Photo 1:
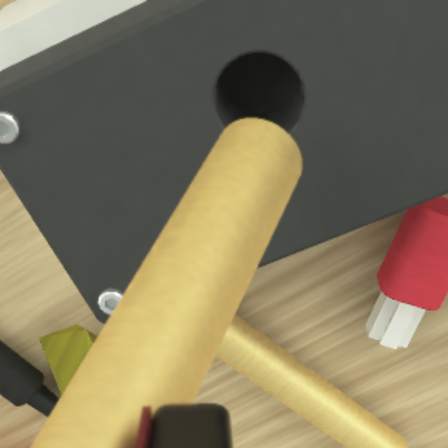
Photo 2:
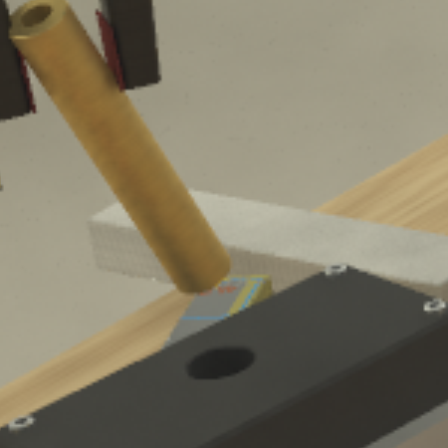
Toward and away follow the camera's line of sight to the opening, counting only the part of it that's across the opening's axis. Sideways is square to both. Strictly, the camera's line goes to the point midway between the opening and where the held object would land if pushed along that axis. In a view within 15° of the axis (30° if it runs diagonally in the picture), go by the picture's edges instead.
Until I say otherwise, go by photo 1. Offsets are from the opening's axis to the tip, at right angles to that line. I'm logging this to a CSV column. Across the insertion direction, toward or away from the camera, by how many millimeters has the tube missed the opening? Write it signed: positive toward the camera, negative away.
-1
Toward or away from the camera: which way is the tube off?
Away from the camera
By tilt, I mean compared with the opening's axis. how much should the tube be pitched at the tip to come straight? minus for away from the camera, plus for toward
-14°
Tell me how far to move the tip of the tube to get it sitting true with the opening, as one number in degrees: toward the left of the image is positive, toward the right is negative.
17°
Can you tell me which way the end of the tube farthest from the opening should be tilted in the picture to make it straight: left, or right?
Right
